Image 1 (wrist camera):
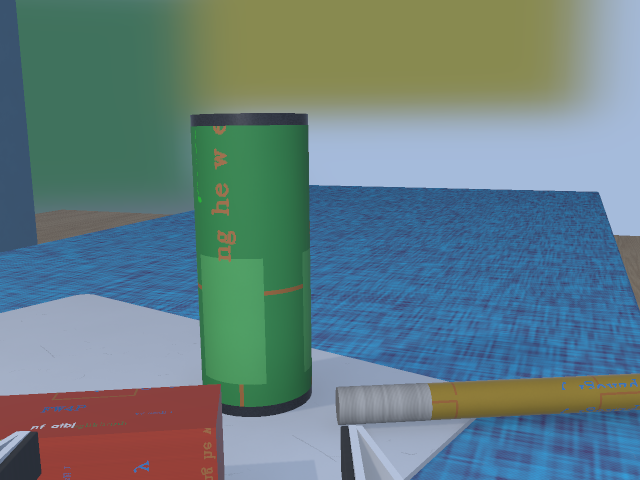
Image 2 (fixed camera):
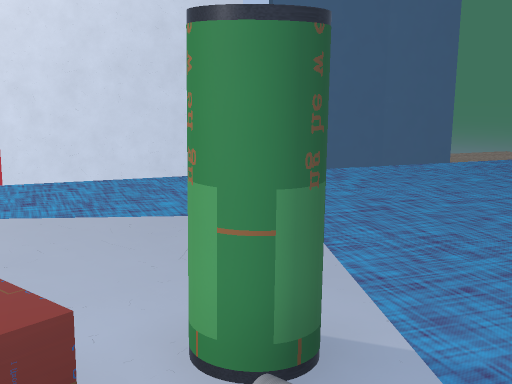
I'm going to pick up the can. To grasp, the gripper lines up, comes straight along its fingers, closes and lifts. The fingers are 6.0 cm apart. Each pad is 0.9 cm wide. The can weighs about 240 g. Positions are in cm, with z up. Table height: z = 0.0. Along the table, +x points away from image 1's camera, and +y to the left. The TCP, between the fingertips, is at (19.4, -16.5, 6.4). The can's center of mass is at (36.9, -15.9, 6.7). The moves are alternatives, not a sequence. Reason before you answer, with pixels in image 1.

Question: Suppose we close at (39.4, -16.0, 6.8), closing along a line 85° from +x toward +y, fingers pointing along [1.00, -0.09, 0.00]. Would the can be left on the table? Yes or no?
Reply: Open fingertips: (204, 247) and (319, 248)
Their height above the table: 6.8 cm
Way in: clear.
The fingers overlap it by 5.2 cm from their tips.
Width at the pads: 5.2 cm
Once gripped, the pads press on it about 5° from head-on.
Weight: about 240 g
Center of mass: (254, 259)
The pads can hold that.
Answer: No

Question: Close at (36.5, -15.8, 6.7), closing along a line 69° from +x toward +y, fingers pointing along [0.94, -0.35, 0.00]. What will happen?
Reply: Open fingertips: (194, 256) and (310, 264)
Their height above the table: 6.7 cm
Way in: clear.
The fingers overlap it by 2.3 cm from their tips.
Width at the pads: 5.1 cm
Once gripped, the pads press on it about 10° from head-on.
Weight: about 240 g
Center of mass: (254, 259)
The pads can hold that.
Answer: It's held firmly, and lifts cleanly.

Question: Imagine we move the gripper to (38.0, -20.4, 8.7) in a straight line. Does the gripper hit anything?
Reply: Path of the gripper's tip: (190, 449) to (347, 212)
Height above the table: 6.4 cm to 8.7 cm
After 15.4 cm, a finger hits the can at (252, 225).
Answer: Yes

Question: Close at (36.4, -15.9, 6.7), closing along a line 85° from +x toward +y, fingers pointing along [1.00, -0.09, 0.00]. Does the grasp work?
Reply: Open fingertips: (188, 260) and (315, 261)
Their height above the table: 6.7 cm
Way in: clear.
The fingers overlap it by 2.2 cm from their tips.
Width at the pads: 5.1 cm
Once gripped, the pads press on it about 10° from head-on.
Weight: about 240 g
Center of mass: (254, 259)
The pads can hold that.
Answer: Yes
